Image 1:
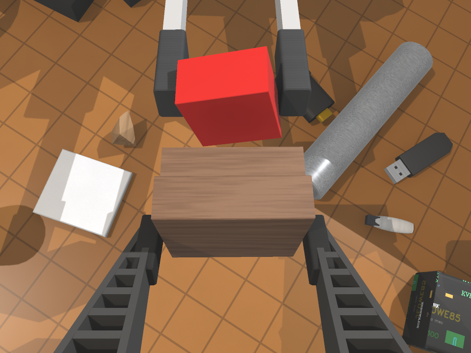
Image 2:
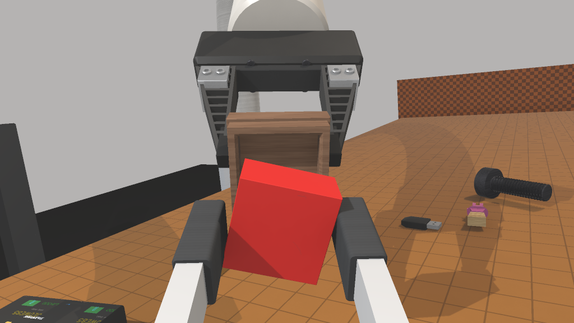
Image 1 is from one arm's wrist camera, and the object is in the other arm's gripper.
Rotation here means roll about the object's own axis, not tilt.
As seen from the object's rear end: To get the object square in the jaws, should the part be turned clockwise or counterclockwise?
counterclockwise
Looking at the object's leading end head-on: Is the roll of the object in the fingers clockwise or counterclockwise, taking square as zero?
counterclockwise
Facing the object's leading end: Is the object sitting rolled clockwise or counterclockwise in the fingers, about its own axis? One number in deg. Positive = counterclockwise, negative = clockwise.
+14
